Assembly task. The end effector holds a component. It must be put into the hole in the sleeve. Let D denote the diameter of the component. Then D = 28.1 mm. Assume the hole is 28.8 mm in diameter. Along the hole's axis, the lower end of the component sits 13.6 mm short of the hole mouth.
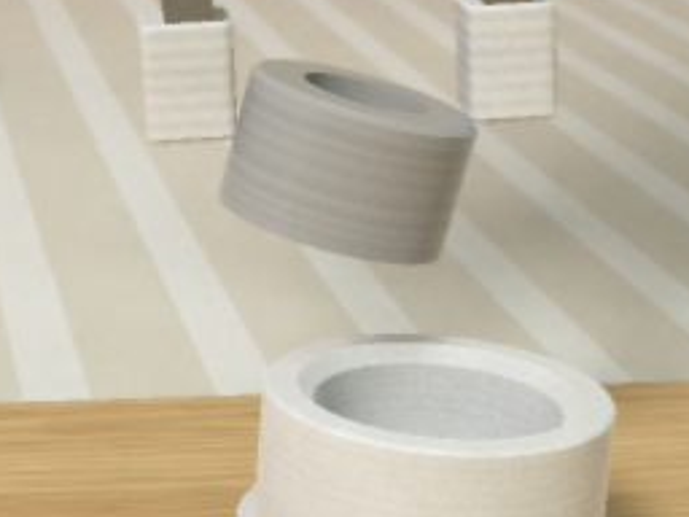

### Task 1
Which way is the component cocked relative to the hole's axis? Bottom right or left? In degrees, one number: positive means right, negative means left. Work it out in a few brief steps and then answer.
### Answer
Bottom at [330, 223]
10 mm back along its center line: [351, 144]
If it were straight, that would be at [336, 142]
The difference has a component of 15.6 px right
At about 8.33 px/mm, that's 15.6 / 8.33 = 1.9 mm
Its upper end leans asin(1.9 / 10) = 11° that way, so its bottom points left
=> -11

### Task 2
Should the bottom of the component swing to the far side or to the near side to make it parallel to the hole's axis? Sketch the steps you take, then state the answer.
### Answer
If it were straight, the component would be seen about 75° from end-on
It's seen about 77° from end-on
Its upper end leans 77 - 75 = 2° to the far side, so its bottom points to the near side
=> Far side

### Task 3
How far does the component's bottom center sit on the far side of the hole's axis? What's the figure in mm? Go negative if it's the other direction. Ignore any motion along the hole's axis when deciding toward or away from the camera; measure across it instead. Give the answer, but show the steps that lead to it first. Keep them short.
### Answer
Bottom at [330, 223], hole at [439, 388]
Gap along the axis ≈ 13.6 mm
Pushed straight in, it lands at [321, 330]
Its miss has a component of 48.0 px to the far side
Scale that way ≈ 2.67 px/mm
Offset = 48.0 / 2.67 = 18.0 mm
=> +18.0

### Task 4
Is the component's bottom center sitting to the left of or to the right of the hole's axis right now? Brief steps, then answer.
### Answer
Bottom at [330, 223], hole at [439, 388]
Gap along the axis ≈ 13.6 mm
Pushed straight in, it lands at [321, 330]
Its miss has a component of 122.3 px left
Scale that way ≈ 8.43 px/mm
Offset = 122.3 / 8.43 = 14.5 mm
=> Left
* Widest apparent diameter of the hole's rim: 251 px
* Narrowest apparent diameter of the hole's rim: 82 px
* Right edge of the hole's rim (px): [564, 399]
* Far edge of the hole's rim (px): [439, 349]
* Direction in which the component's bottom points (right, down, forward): [-0.27, 0.94, 0.22]
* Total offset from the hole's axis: 23.1 mm
